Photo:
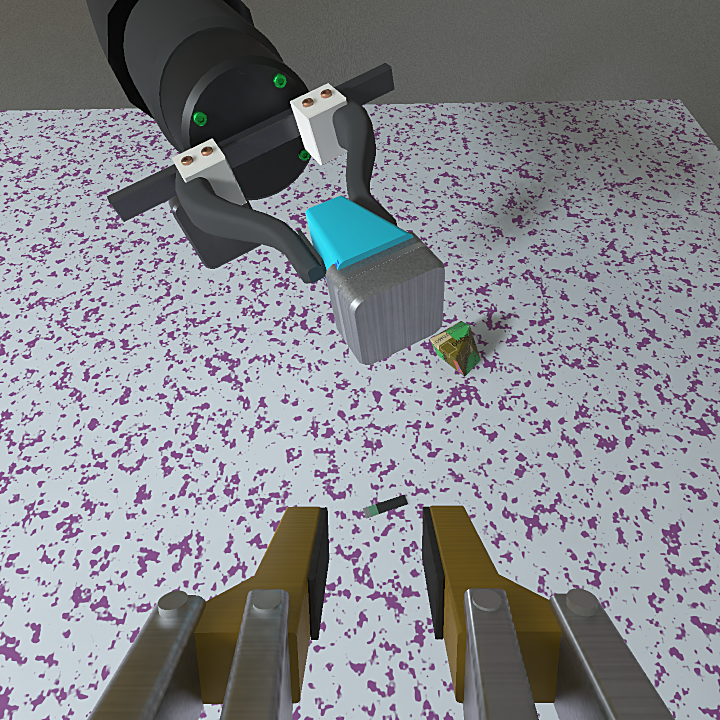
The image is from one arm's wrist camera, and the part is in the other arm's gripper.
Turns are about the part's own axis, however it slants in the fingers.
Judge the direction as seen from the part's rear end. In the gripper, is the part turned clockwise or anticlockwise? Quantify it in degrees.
anticlockwise, 6 deg
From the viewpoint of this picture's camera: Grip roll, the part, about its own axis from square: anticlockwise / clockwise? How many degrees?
clockwise, 6 deg
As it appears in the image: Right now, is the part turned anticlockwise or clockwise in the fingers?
clockwise
